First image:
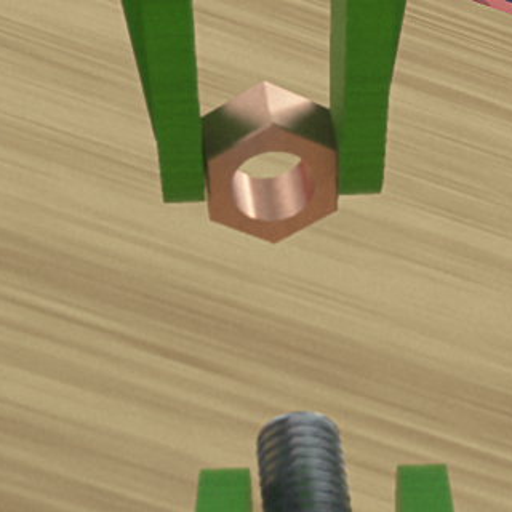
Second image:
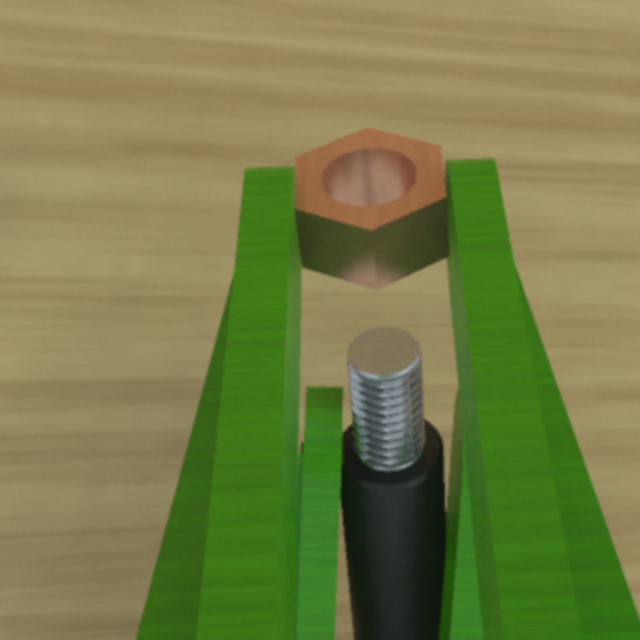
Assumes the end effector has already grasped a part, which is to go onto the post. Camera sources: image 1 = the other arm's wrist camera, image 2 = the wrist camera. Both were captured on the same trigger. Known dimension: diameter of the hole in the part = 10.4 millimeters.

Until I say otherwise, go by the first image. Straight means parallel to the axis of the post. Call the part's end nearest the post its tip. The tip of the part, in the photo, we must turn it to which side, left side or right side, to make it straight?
left

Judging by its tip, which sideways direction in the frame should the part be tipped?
Left

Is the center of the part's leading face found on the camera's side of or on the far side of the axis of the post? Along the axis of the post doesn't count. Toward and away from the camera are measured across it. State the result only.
camera's side

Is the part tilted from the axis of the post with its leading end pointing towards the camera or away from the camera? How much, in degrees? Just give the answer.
0°
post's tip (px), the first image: [297, 438]
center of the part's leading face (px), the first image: [273, 186]
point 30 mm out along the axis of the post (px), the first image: [275, 266]
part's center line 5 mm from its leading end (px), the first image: [268, 161]
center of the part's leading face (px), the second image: [375, 237]
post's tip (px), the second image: [383, 350]
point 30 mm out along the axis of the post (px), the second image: [372, 166]
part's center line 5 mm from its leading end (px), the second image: [371, 201]
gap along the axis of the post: 30 mm
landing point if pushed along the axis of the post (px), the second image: [386, 423]
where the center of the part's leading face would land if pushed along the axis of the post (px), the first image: [296, 358]

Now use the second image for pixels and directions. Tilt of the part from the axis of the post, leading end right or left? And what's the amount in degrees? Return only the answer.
2° right

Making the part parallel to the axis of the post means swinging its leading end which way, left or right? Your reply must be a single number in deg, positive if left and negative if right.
+2
